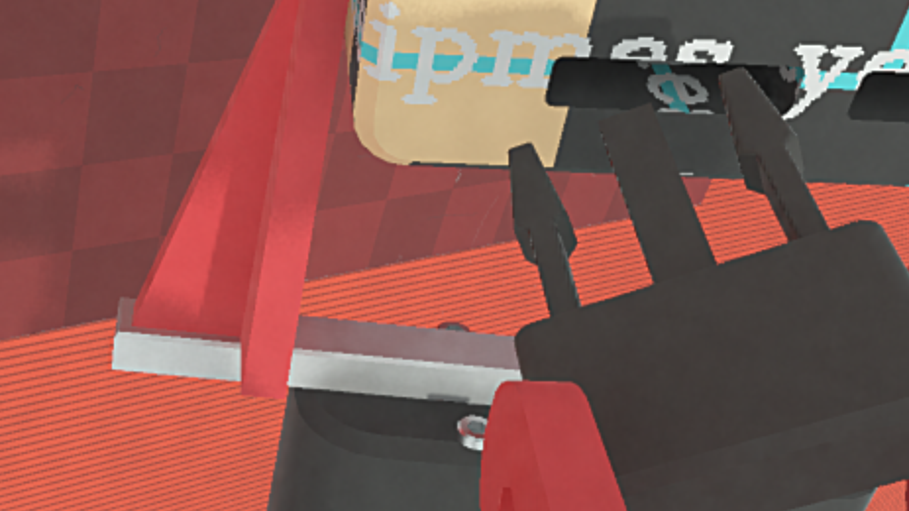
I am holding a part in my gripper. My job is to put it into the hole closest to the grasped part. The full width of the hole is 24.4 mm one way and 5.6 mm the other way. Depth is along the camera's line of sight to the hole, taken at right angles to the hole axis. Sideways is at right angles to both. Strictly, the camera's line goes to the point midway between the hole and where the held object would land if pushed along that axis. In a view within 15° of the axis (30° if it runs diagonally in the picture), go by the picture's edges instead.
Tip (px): (629, 130)
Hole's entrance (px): (673, 86)
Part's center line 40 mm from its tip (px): (757, 466)
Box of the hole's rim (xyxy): [542, 55, 808, 117]
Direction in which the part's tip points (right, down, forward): [0.00, -0.68, 0.73]
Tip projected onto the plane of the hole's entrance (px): (607, 75)
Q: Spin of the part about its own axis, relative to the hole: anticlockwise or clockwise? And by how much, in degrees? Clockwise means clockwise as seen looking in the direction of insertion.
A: Anticlockwise, 27 degrees
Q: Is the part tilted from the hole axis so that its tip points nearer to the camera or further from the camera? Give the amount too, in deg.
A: 0 degrees
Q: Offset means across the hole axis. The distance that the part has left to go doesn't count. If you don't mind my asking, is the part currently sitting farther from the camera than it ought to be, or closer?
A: closer
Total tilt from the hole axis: 0 degrees
